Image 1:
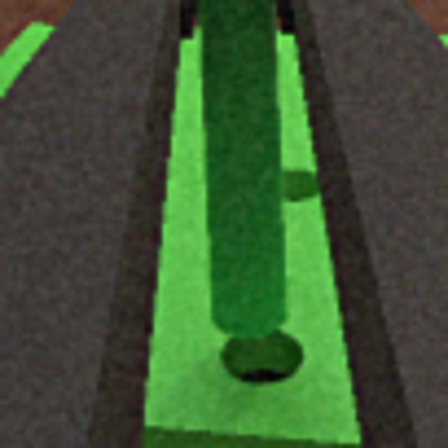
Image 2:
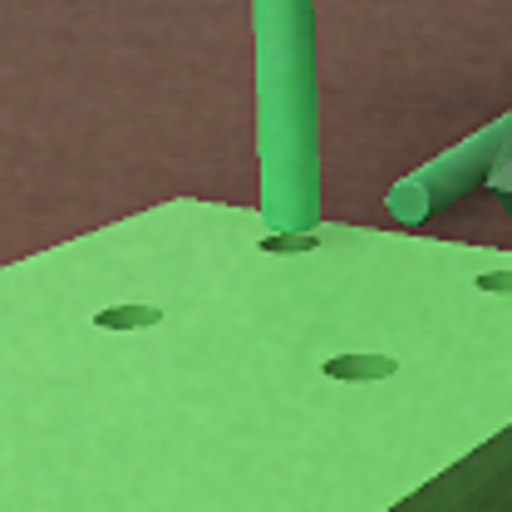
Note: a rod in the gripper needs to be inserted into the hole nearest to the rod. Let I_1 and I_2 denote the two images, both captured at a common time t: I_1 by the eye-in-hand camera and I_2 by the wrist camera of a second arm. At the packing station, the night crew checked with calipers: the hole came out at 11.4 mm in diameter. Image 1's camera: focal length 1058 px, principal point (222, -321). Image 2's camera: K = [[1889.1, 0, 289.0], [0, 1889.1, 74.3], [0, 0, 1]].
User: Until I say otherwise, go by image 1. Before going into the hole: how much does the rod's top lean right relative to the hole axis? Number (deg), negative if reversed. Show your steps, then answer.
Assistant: Tip at (249, 318)
30 mm back along its center line: (240, 102)
If it were straight, that would be at (241, 102)
The difference has a component of 1.0 px left
At about 7.36 px/mm, that's 1.0 / 7.36 = 0.1 mm
Its top leans asin(0.1 / 30) = 0° that way
=> 0

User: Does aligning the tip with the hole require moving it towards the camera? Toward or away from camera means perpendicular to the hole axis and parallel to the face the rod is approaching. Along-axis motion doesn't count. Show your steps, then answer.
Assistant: Image 1: tip at (249, 318), hole at (262, 355)
Image 2: tip at (291, 225), hole at (289, 243)
Let g be the gap along the axis, d the offset away from image 1's camera, and s the offset to the right in image 1
s ≈ -1.5 mm
In image 1 it looks 4.3 mm out along the axis: 0.82 g + 0.57 d = 4.3
In image 2 it looks 3.2 mm out along the axis: 0.95 g - 0.26 d + 0.14 s = 3.2
Solving: g = 4.1 mm, d = 1.7 mm
=> Yes
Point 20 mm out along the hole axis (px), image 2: (285, 136)
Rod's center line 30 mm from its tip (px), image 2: (285, 62)
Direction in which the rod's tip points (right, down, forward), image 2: [0.04, 0.98, 0.21]
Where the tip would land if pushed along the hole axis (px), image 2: (292, 247)
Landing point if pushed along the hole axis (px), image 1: (250, 347)
